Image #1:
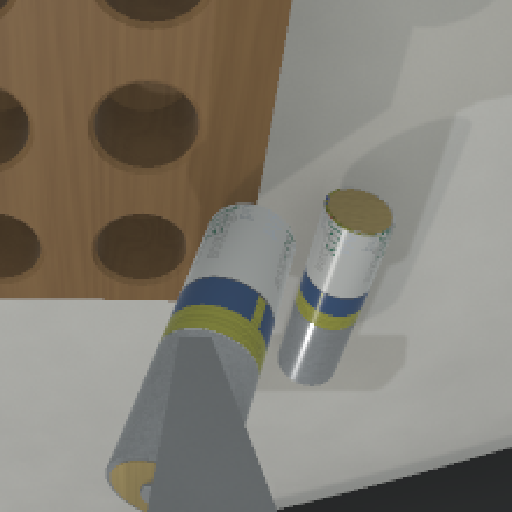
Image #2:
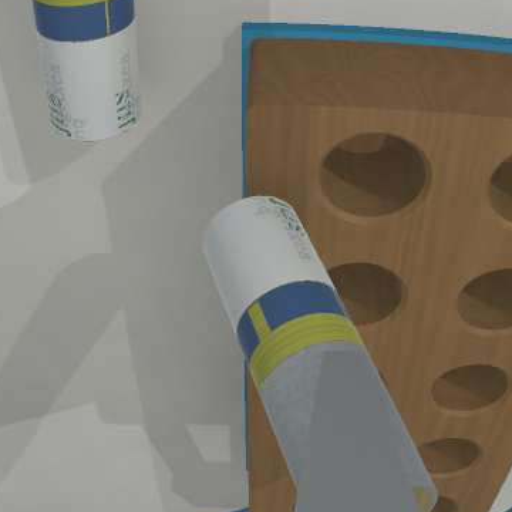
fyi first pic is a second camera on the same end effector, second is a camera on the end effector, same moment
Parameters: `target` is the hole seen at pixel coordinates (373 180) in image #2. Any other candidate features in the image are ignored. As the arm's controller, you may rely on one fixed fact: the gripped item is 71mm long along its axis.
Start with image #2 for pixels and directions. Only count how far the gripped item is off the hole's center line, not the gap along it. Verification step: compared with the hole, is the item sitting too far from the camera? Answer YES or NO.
YES
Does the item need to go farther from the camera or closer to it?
Closer to the camera, by 8.4 mm.
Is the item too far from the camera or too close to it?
Too far from the camera, by 8.4 mm.
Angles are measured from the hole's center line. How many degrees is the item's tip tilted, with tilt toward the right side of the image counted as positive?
-19°
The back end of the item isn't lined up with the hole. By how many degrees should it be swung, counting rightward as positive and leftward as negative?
-19°
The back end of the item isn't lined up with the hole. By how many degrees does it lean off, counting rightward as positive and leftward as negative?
+19°
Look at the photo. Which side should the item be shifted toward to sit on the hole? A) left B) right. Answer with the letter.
B
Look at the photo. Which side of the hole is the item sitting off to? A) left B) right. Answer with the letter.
A
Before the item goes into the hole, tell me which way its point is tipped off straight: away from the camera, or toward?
Toward
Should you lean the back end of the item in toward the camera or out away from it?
toward
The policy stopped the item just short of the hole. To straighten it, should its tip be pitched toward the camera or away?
Its tip should be pitched away from the camera.
